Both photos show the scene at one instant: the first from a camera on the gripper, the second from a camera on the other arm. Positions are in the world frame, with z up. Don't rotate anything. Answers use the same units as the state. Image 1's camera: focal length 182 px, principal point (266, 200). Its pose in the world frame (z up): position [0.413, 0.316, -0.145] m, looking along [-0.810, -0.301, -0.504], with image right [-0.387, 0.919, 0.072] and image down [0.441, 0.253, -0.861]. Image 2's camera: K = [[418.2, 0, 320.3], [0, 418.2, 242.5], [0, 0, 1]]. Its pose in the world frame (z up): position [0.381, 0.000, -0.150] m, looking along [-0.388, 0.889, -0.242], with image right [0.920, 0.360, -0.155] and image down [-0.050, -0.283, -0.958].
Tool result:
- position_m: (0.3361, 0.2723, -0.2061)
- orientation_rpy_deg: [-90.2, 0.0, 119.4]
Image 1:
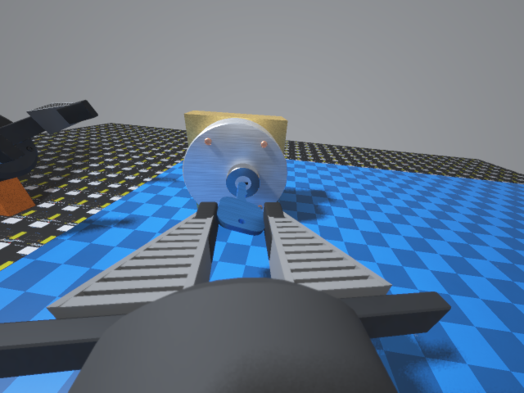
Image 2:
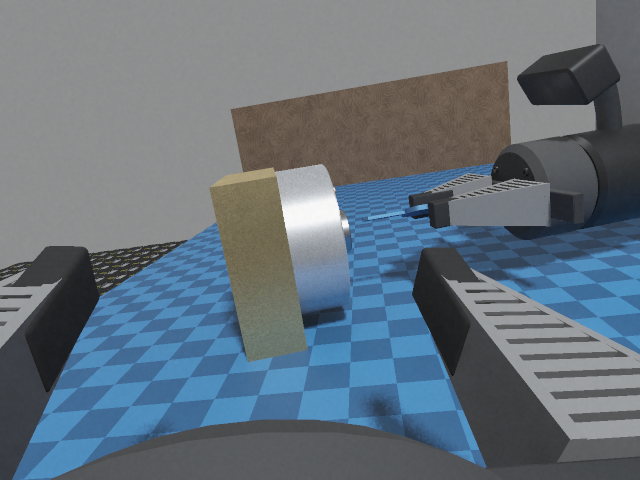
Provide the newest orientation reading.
[-90.2, 0.0, 119.4]
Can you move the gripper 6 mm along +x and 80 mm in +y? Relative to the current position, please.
(0.0060, 0.0800, 0.0000)
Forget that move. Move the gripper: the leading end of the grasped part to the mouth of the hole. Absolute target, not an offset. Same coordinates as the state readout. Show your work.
Now at (0.3361, 0.2723, -0.2061)
Move by (-0.0099, -0.0052, -0.0054)
x: 0.3361 - 0.0099 = 0.3262
y: 0.2723 - 0.0052 = 0.2671
z: -0.2061 - 0.0054 = -0.2115
=> (0.3262, 0.2671, -0.2115)
